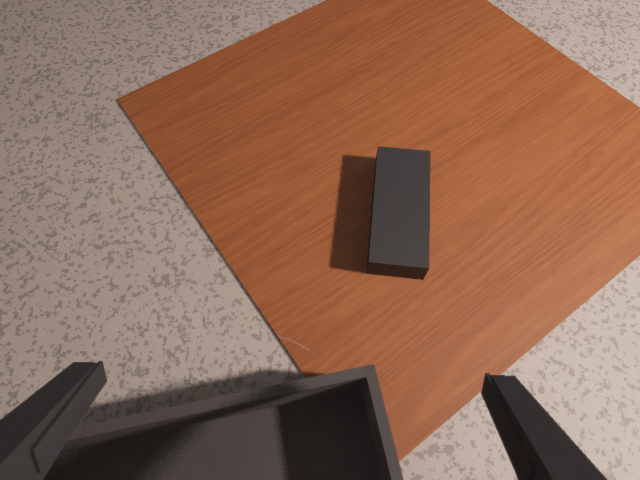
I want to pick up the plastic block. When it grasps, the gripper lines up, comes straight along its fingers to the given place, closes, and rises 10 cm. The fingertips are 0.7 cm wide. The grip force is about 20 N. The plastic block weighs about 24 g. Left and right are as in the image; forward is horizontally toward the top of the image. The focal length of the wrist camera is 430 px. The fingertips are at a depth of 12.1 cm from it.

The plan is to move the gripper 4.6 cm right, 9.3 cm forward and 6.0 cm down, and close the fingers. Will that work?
Yes.

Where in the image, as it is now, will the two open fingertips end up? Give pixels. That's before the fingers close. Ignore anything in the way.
(291, 203) and (503, 208)
